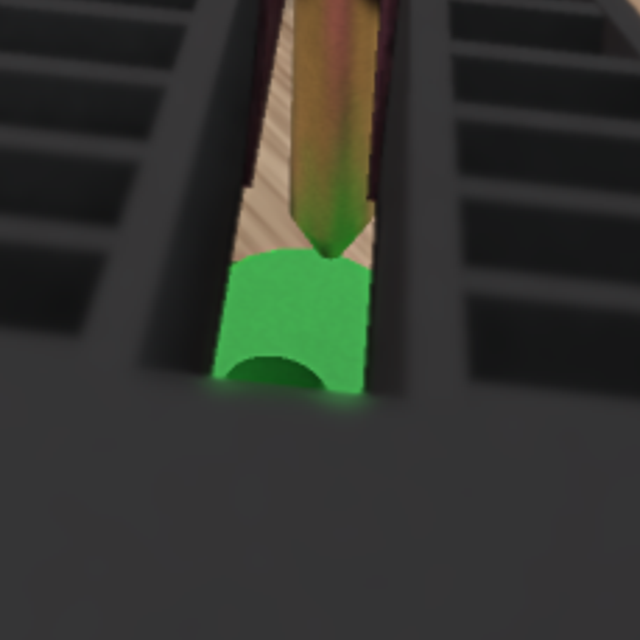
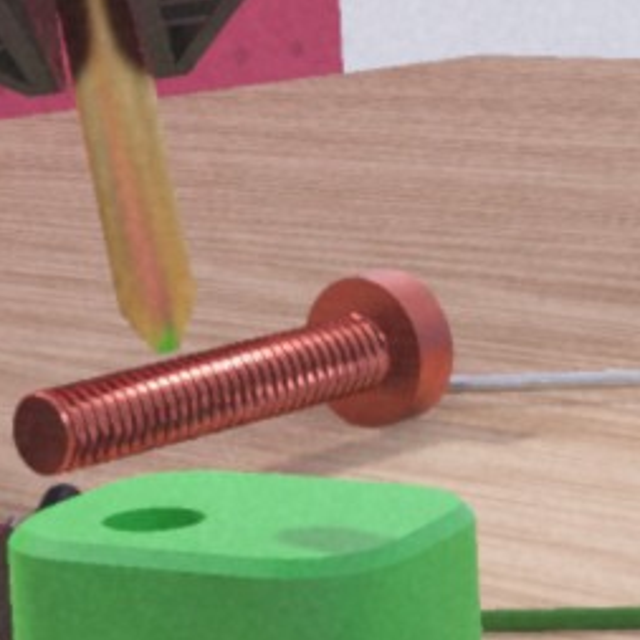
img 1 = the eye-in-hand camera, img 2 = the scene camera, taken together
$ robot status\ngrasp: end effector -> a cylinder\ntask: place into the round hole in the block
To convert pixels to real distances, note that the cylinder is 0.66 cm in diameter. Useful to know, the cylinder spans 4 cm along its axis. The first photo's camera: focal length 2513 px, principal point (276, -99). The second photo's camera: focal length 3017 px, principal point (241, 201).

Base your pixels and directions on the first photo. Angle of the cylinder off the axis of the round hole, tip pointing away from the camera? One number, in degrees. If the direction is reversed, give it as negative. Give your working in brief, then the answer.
If it were straight, the cylinder would be seen about 49° from end-on
It's seen about 52° from end-on
Its tail end leans 52 - 49 = 3° farther from the camera, so its tip points closer to the camera
Final answer: -3
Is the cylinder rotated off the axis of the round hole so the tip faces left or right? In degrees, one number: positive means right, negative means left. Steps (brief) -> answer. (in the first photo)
Tip at (330, 250)
20 mm back along its center line: (338, 31)
If it were straight, that would be at (376, 47)
The difference has a component of 40.7 px left
At about 13.73 px/mm, that's 40.7 / 13.73 = 3.0 mm
Its tail end leans asin(3.0 / 20) = 9° that way, so its tip points right
Final answer: 9
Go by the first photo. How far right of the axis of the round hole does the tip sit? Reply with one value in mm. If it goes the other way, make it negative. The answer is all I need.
1.7
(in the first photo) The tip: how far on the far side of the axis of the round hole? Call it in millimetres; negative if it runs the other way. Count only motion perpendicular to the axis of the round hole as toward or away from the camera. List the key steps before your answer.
The first photo: tip at (330, 250), round hole at (275, 395)
The second photo: tip at (167, 351), round hole at (154, 519)
Let g be the gap along the axis, d the offset away from the first photo's camera, and s the offset to the right in the first photo
s ≈ 1.7 mm
In the first photo it looks 11.6 mm out along the axis: 0.71 g + 0.71 d = 11.6
In the second photo it looks 13.7 mm out along the axis: 0.97 g + 0.23 d - 0.02 s = 13.7
Solving: g = 13.5 mm, d = 2.9 mm
Final answer: 2.9
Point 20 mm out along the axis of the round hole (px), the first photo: (317, 206)
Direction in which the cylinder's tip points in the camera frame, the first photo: [-0.02, 0.87, 0.50]
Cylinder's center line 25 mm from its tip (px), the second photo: (107, 54)
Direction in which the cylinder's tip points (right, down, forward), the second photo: [0.20, 0.98, 0.06]
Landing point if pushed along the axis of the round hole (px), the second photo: (177, 510)
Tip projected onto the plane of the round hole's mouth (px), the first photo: (301, 375)
